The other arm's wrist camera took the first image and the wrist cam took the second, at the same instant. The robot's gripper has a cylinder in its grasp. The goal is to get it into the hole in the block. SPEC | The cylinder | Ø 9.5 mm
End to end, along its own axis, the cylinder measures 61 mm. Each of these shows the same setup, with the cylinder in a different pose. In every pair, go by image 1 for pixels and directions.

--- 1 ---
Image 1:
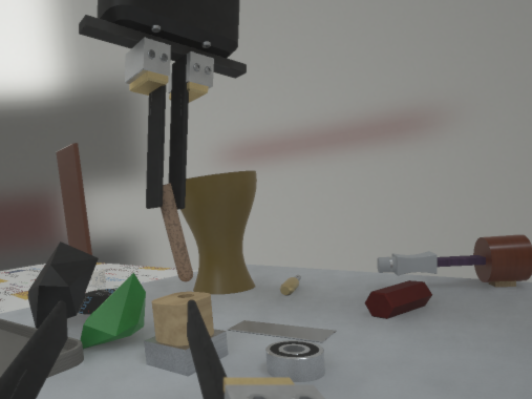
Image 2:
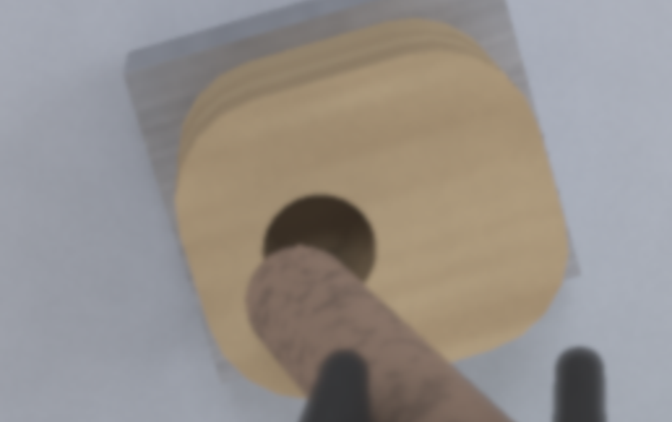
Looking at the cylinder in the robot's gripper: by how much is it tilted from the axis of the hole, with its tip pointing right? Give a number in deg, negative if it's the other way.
8
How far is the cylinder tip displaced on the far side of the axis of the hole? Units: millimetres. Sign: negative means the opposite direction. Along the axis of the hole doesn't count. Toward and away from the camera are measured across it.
2.9

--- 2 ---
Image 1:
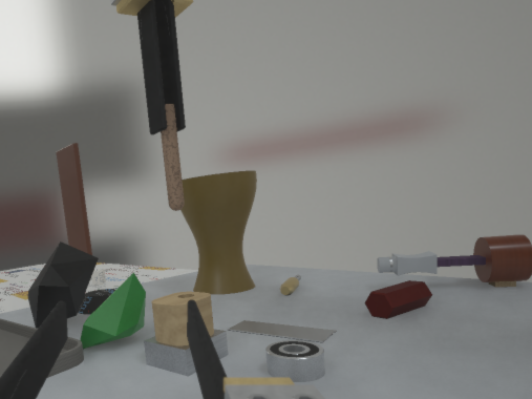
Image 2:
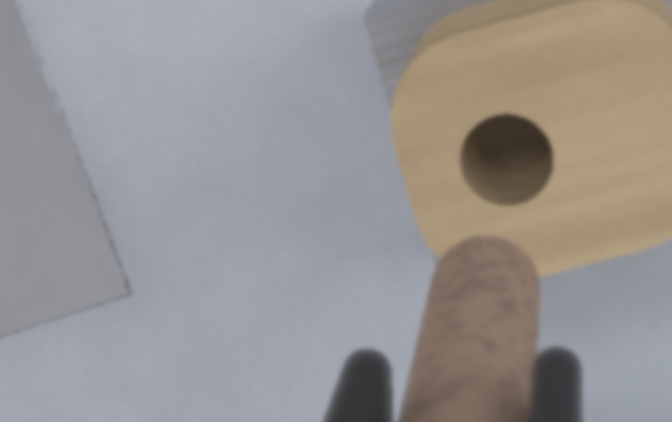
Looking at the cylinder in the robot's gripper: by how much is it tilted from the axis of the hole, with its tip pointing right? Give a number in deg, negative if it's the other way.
0
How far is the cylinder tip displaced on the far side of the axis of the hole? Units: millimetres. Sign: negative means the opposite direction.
0.1

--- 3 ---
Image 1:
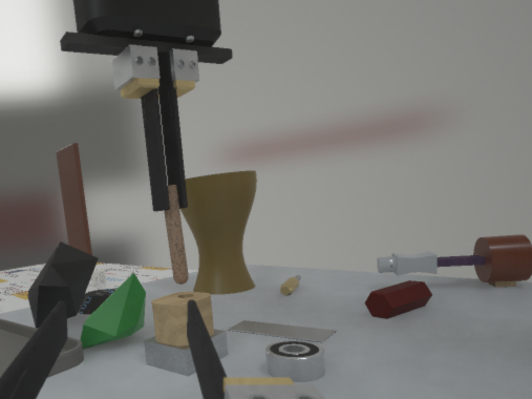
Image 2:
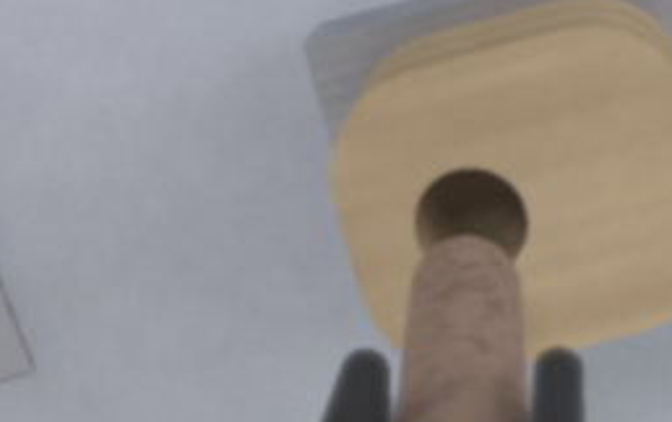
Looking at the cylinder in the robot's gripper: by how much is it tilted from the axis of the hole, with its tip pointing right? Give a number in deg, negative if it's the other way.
2
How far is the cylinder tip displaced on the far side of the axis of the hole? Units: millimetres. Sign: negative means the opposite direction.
2.7

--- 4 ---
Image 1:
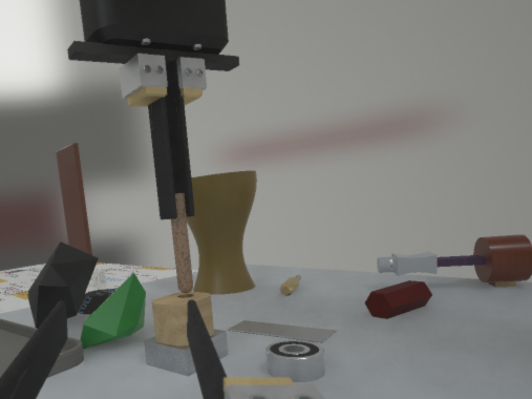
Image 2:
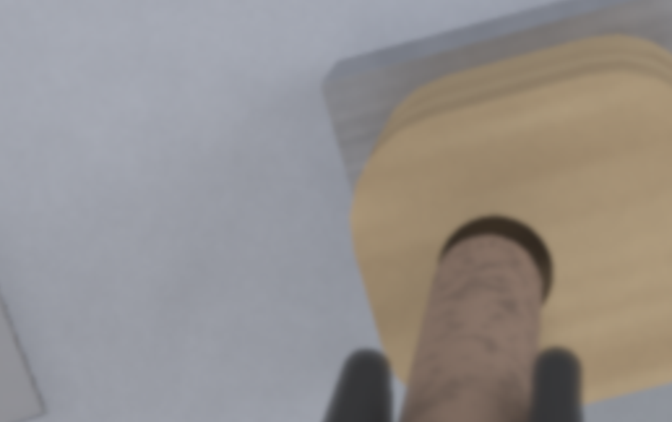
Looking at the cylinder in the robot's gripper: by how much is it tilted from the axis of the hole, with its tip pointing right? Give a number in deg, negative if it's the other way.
0
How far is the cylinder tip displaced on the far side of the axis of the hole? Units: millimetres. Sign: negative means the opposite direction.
0.2

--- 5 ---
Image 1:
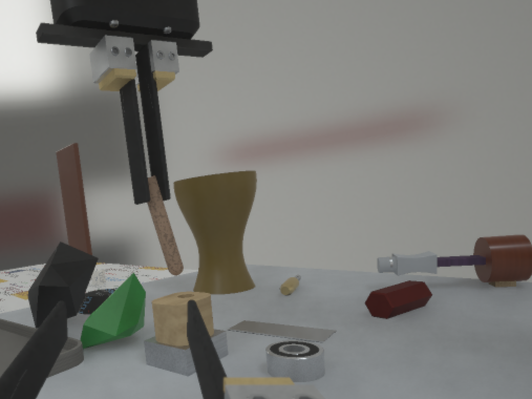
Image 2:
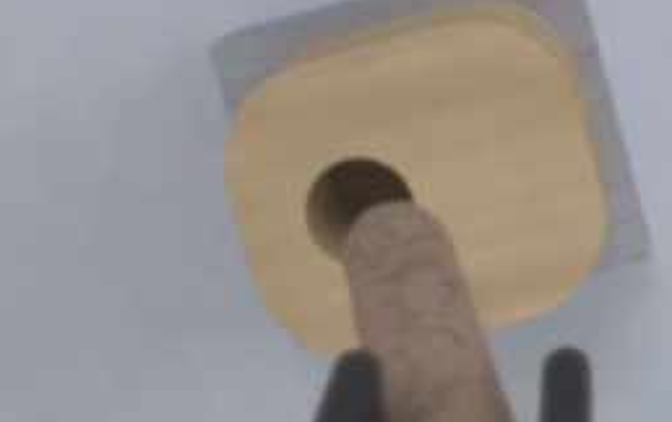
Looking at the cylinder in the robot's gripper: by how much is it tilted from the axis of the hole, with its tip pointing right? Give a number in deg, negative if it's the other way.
11
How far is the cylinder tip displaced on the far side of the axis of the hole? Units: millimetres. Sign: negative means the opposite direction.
-2.5

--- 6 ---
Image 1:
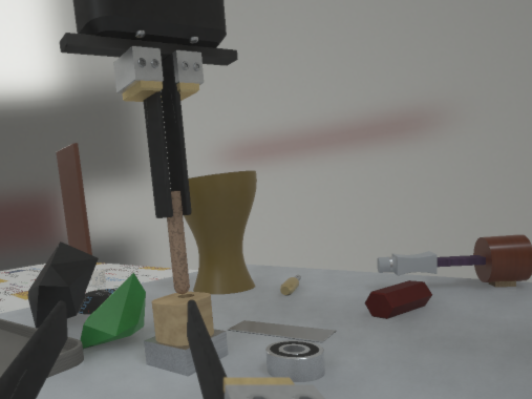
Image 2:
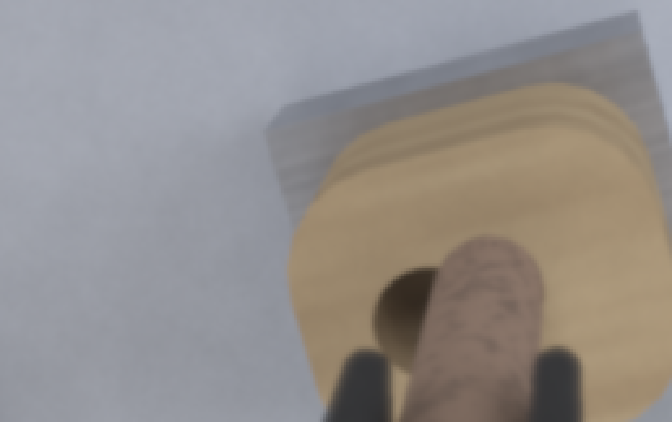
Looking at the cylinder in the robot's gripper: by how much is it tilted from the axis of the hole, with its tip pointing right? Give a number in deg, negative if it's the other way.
0
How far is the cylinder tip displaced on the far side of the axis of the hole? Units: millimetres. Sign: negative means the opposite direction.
-7.3
